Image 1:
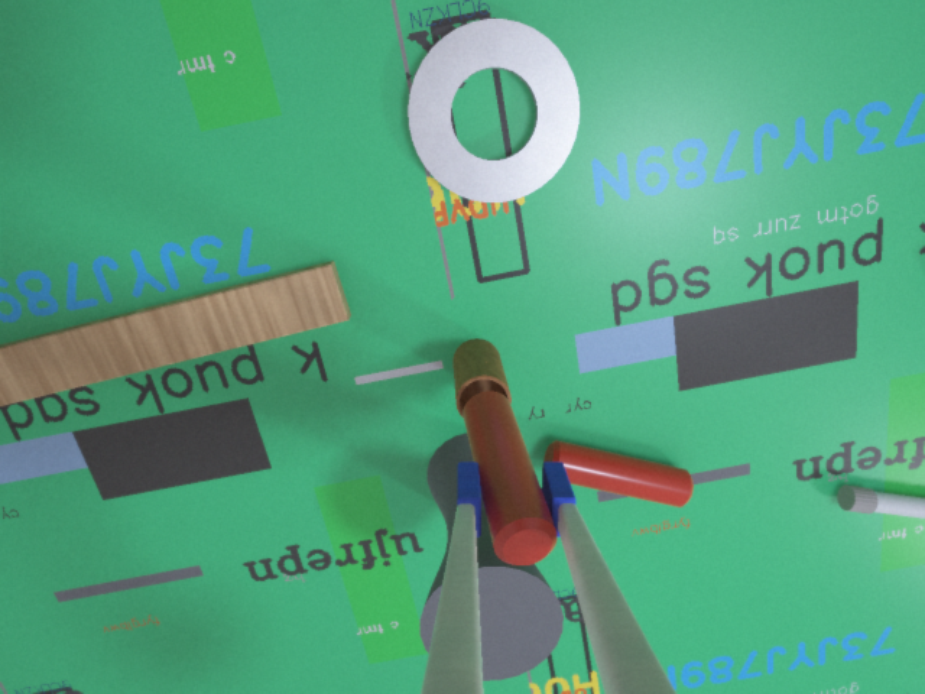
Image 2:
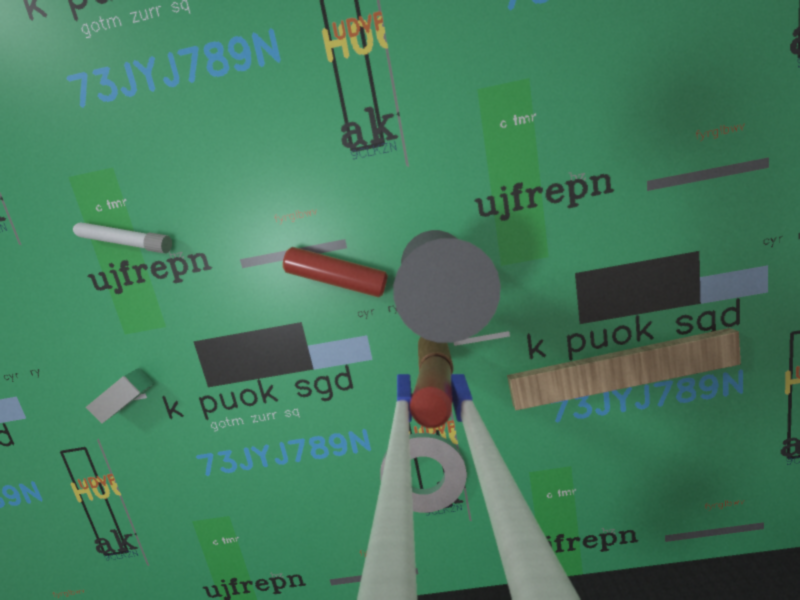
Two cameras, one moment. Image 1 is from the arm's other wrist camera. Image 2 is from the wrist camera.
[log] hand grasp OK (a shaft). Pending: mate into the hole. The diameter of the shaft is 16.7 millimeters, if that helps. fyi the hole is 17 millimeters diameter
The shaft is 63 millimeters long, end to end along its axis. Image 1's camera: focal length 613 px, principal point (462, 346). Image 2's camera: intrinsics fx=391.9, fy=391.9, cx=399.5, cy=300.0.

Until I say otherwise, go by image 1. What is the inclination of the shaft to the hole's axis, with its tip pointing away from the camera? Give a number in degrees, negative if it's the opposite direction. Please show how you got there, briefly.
If it were straight, the shaft would be seen about 26° from end-on
It's seen about 36° from end-on
Its tail end leans 36 - 26 = 10° away from the camera, so its tip points toward the camera
Answer: -10
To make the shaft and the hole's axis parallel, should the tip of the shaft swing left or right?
Right
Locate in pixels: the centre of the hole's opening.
(483, 401)
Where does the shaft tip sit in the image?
(486, 408)
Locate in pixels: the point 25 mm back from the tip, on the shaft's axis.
(499, 454)
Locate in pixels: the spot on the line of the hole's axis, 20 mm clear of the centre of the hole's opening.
(488, 427)
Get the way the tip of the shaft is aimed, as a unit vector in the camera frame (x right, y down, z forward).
[-0.13, -0.48, 0.87]
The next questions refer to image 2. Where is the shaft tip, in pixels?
(435, 370)
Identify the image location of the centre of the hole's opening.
(436, 368)
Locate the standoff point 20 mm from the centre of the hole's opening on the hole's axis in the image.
(438, 384)
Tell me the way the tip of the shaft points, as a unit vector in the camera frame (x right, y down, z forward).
[0.12, -0.06, 0.99]
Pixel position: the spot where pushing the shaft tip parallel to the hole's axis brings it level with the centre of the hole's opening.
(435, 367)
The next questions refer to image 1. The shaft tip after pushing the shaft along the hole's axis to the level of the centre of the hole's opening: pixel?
(485, 403)
